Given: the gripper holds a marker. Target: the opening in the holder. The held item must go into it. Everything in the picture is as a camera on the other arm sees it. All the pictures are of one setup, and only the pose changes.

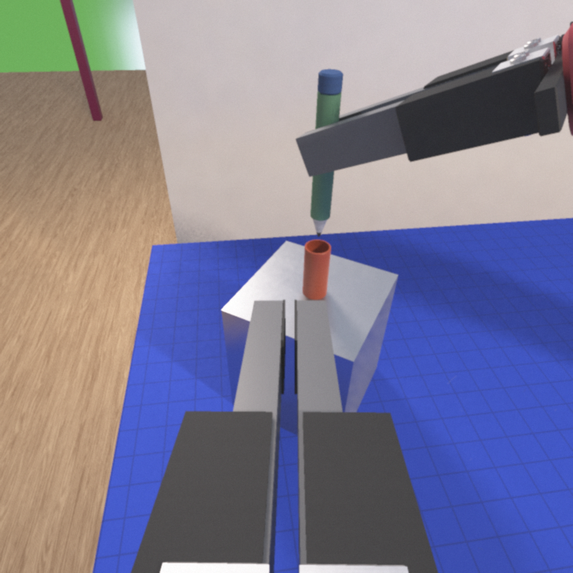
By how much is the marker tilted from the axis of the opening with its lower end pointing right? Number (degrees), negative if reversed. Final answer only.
0
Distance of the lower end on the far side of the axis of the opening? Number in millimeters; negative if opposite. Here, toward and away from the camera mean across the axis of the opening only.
0.0
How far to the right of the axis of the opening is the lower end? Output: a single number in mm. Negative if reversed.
0.0
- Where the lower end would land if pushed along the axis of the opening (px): (317, 246)
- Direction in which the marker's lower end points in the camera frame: [-0.01, 0.77, 0.64]

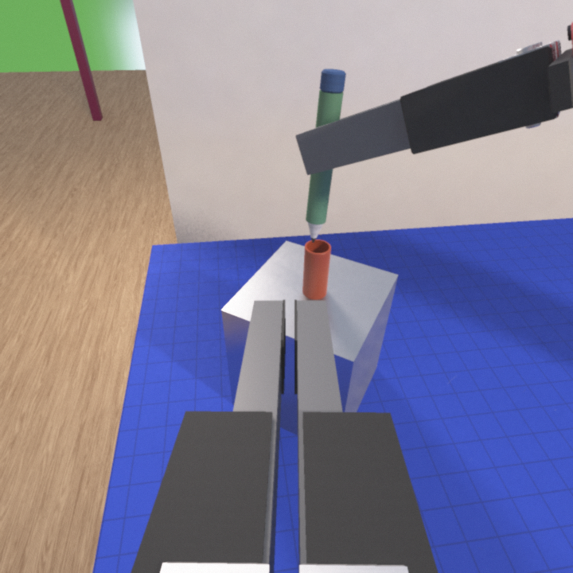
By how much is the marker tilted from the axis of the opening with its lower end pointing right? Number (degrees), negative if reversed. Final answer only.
-3
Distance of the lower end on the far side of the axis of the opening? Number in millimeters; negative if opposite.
-8.6
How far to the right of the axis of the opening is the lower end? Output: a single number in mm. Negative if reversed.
-3.3
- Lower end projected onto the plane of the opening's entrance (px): (312, 253)
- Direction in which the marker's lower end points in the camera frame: [-0.07, 0.82, 0.56]

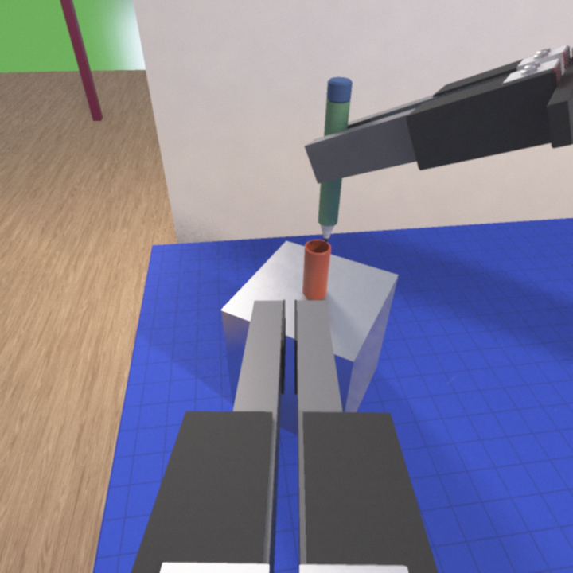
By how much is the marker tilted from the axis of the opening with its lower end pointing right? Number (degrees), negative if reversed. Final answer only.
0
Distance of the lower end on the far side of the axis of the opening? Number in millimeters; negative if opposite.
-0.5
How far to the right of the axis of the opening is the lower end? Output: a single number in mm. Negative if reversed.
4.9
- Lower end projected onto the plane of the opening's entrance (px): (325, 247)
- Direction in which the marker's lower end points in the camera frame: [-0.01, 0.77, 0.64]

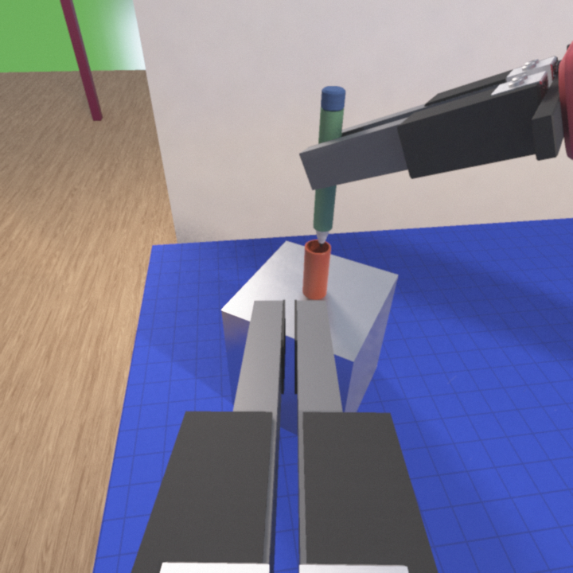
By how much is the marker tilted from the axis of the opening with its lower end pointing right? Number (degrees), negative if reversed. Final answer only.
0
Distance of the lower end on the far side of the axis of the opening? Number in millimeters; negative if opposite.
-0.1
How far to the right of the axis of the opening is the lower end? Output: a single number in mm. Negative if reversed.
2.1
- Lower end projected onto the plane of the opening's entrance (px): (321, 246)
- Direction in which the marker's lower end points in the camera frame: [-0.01, 0.77, 0.64]

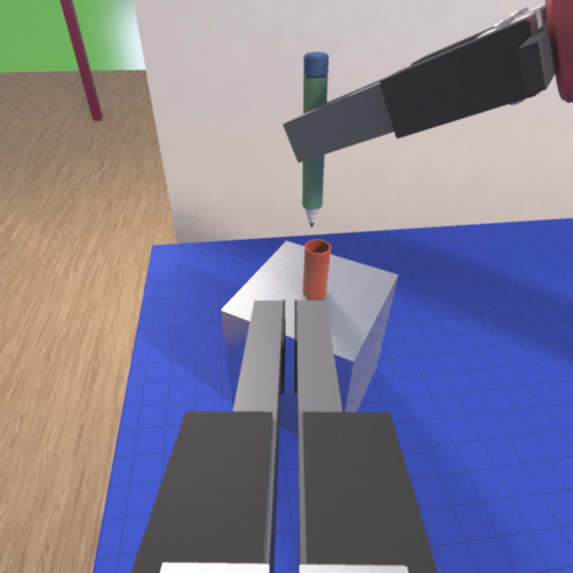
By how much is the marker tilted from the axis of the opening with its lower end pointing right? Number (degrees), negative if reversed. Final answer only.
2
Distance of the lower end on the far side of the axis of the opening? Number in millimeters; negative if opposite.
-0.8
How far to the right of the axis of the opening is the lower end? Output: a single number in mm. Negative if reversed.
-4.9
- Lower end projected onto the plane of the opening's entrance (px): (310, 246)
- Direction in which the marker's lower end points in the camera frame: [0.01, 0.78, 0.63]

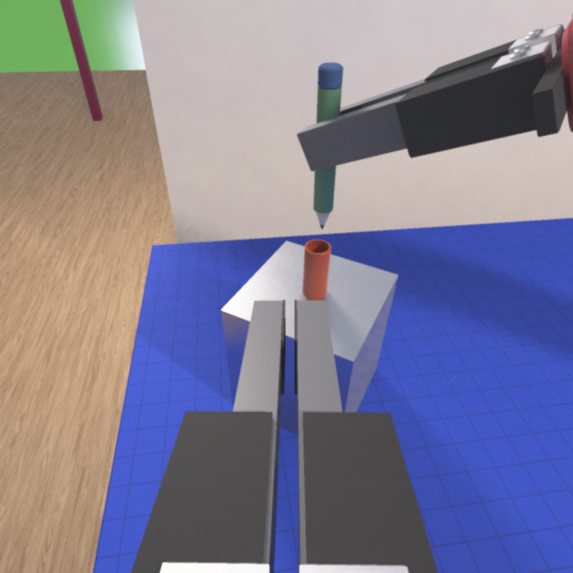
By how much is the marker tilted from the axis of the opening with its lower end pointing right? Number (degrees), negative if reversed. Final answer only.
1
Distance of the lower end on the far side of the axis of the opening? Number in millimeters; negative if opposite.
5.1
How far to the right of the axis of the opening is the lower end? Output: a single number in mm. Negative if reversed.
1.8
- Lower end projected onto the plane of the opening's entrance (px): (321, 242)
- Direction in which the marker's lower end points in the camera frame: [0.01, 0.73, 0.68]

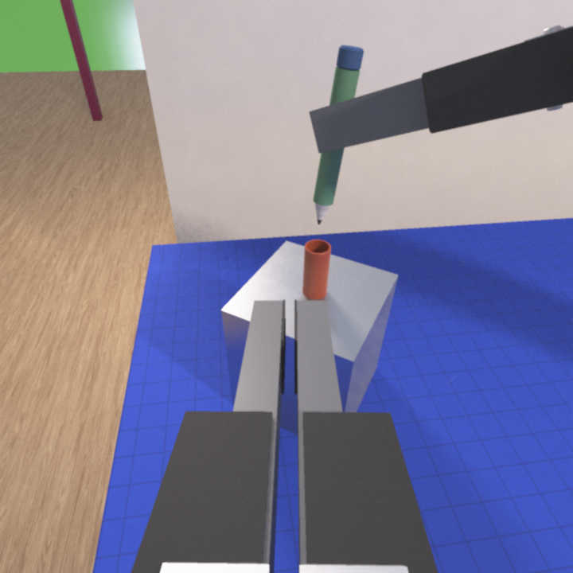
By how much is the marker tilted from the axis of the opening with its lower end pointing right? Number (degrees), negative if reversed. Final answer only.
-6
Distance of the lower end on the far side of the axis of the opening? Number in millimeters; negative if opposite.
-3.0
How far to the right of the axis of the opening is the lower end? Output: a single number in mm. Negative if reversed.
-0.5
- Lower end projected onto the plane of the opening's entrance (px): (317, 249)
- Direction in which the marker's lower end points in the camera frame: [-0.12, 0.81, 0.57]

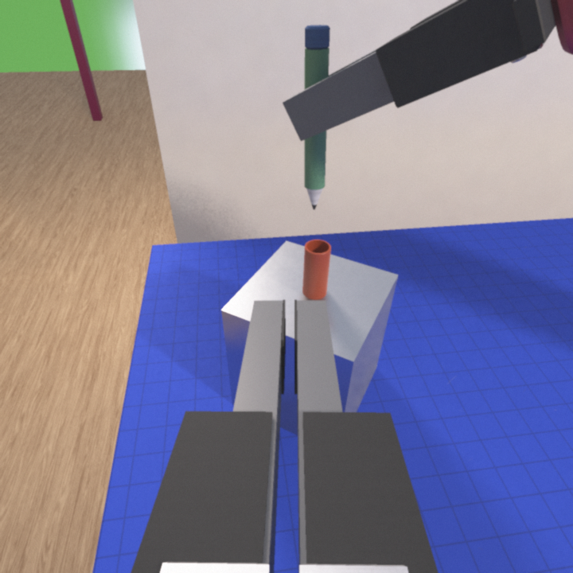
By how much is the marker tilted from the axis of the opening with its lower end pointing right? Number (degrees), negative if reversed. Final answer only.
2
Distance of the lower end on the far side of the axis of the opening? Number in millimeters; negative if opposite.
1.9
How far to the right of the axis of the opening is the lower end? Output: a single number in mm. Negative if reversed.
-4.0
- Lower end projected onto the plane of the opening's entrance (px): (311, 244)
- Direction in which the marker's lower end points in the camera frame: [0.02, 0.81, 0.58]
